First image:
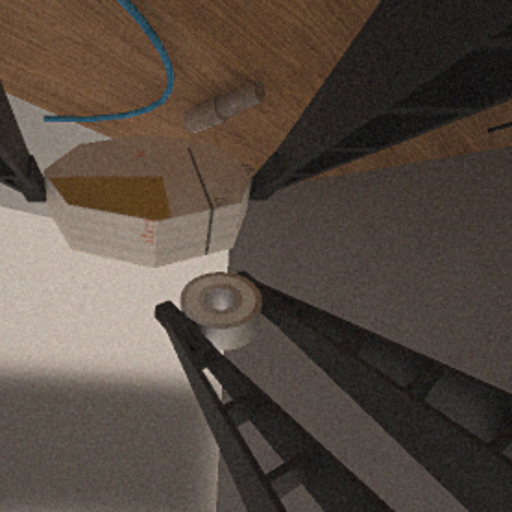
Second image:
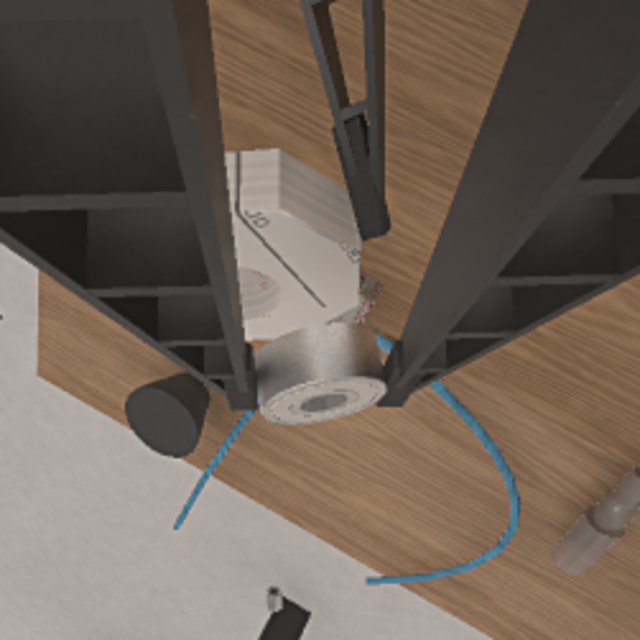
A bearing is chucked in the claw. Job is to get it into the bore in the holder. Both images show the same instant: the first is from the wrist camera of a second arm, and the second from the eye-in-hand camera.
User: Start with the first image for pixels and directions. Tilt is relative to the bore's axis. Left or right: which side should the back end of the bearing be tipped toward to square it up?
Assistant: Left

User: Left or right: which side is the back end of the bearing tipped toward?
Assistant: Right

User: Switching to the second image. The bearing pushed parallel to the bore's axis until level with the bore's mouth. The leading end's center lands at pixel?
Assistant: (313,237)

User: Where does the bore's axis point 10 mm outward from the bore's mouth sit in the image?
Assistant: (229,326)

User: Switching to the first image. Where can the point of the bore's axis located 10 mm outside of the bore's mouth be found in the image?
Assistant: (131,234)

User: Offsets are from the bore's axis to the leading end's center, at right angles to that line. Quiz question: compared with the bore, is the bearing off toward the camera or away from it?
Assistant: Toward it

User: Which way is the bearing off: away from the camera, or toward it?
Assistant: toward

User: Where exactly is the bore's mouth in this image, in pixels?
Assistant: (132,210)

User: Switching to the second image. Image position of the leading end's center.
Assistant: (314,353)

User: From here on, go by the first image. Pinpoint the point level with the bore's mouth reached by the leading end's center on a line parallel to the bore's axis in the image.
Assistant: (232,228)

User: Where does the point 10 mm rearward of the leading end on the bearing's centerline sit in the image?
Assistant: (220,316)

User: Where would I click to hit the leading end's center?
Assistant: (220,298)

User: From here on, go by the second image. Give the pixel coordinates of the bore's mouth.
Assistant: (230,295)

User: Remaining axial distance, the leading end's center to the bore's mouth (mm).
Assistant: 31.3 mm

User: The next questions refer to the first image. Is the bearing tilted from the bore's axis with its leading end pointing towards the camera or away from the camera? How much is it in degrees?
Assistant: Towards, 6°

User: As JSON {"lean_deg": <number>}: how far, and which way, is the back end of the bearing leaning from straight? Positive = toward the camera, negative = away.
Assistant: {"lean_deg": -6}

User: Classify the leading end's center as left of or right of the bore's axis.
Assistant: Right

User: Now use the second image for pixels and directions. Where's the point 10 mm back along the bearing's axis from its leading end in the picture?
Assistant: (321,392)
